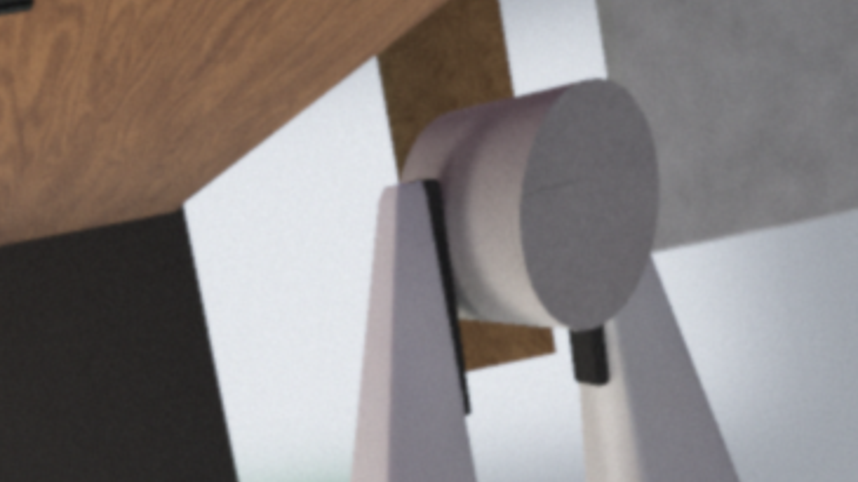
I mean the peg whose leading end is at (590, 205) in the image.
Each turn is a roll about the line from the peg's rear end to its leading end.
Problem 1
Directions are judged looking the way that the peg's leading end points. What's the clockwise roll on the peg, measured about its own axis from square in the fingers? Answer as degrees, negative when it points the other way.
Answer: -13
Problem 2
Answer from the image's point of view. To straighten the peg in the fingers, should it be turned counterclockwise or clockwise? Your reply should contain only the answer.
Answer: counterclockwise
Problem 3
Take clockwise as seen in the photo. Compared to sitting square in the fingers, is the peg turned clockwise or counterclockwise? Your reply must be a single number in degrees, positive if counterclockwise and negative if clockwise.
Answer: -13
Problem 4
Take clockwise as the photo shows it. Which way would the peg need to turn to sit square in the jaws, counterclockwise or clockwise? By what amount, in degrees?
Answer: 13° counterclockwise
